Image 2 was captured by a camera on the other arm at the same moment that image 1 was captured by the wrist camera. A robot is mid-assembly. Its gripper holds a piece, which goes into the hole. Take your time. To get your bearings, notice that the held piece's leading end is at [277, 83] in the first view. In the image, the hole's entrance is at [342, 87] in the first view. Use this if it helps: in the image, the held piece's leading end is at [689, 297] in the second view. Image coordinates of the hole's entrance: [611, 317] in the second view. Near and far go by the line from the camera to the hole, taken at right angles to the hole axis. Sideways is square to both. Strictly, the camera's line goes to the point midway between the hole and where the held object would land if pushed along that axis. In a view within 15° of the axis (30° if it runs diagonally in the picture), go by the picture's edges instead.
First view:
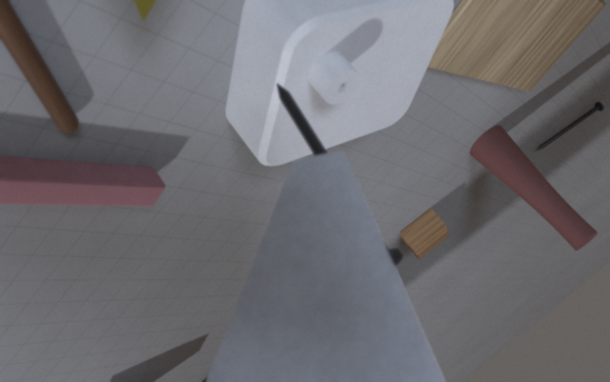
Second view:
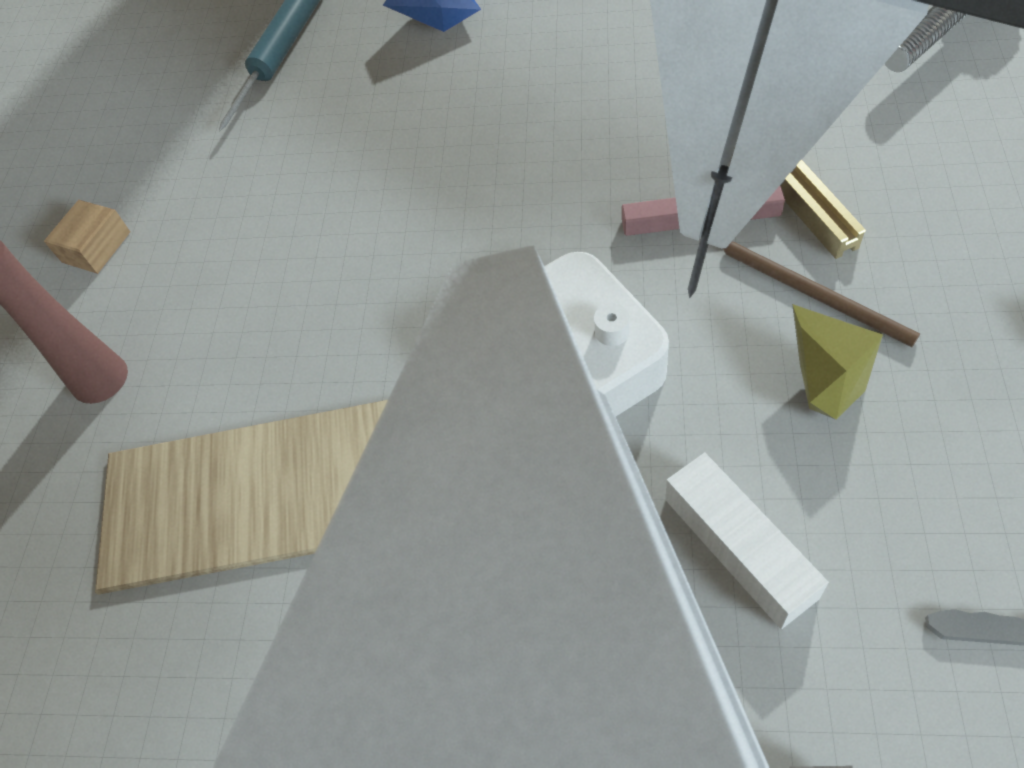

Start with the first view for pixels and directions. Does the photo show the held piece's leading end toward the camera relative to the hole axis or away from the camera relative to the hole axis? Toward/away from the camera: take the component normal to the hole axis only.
toward

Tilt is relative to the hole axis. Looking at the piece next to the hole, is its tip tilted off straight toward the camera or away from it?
Its tip is tilted off away from the camera.

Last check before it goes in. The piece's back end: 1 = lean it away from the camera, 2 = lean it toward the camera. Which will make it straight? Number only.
1

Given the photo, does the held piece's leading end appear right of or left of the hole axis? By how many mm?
left, 9 mm

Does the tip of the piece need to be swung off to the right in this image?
No.

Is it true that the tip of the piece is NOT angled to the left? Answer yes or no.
yes
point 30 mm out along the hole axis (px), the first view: [431, 185]
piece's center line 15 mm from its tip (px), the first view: [311, 138]
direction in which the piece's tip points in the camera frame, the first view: [-0.43, -0.74, 0.51]
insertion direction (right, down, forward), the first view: [-0.55, -0.71, 0.44]
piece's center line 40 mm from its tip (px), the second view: [720, 181]
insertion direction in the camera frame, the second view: [0.11, 0.52, 0.85]
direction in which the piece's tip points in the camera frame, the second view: [-0.02, 0.58, 0.81]
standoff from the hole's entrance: 1 mm
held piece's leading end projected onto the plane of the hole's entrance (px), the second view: [689, 300]
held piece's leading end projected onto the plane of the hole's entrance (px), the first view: [274, 80]
